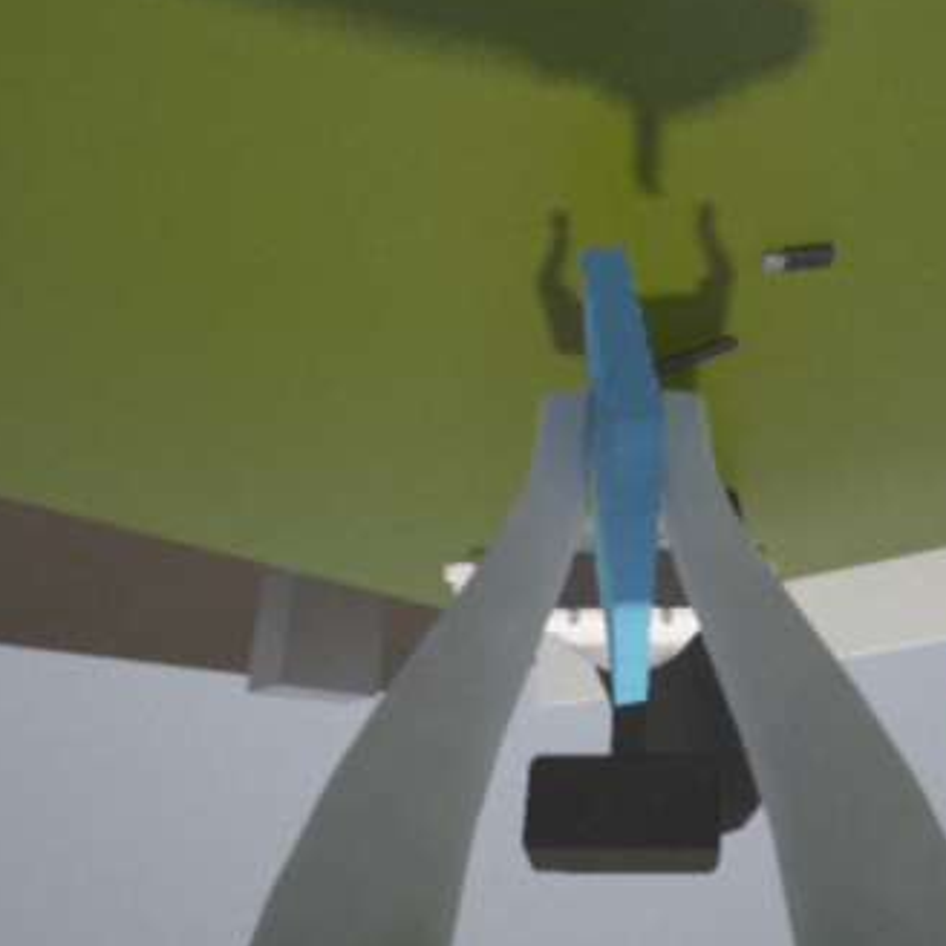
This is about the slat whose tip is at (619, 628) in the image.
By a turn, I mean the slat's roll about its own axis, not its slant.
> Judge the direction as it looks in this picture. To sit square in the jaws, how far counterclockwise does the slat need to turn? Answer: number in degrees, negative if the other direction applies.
-9
